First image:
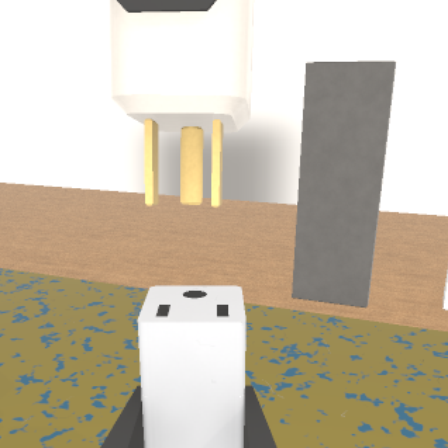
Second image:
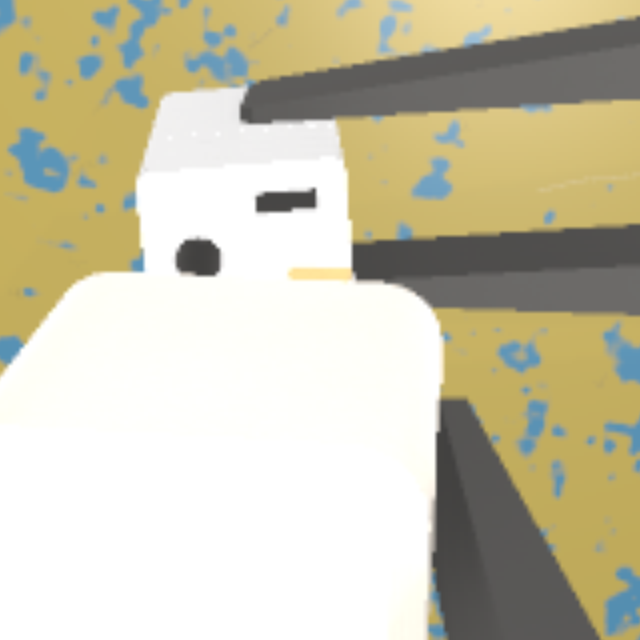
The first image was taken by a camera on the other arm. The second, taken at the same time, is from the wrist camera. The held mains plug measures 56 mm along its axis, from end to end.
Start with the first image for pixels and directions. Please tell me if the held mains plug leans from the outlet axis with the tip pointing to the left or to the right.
Left
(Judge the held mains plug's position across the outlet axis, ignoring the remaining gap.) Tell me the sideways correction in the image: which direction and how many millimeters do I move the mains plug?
Right, 1 mm
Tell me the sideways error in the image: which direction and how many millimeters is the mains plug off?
Left, 1 mm
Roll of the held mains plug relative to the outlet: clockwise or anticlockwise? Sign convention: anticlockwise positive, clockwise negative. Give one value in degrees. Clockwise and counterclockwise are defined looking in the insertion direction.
-5
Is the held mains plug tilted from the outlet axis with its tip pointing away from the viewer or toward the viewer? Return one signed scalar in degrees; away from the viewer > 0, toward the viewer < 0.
-8
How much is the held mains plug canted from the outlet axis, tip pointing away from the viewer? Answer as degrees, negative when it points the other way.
-8
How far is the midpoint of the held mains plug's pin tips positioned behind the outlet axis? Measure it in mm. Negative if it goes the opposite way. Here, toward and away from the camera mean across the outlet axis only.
-3
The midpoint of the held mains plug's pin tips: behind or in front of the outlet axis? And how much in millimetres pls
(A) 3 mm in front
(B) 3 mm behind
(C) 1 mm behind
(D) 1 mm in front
A
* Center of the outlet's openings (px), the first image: (193, 302)
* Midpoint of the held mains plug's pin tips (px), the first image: (187, 205)
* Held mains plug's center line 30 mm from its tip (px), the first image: (188, 47)
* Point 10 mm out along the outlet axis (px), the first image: (193, 259)
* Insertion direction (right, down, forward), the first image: [0.00, 0.94, 0.34]
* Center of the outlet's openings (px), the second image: (247, 255)
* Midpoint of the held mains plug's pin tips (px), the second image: (272, 328)
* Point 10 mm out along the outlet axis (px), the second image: (246, 284)
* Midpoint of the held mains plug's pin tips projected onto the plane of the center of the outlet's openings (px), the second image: (271, 260)
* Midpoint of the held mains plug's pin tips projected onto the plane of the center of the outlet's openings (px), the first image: (189, 306)
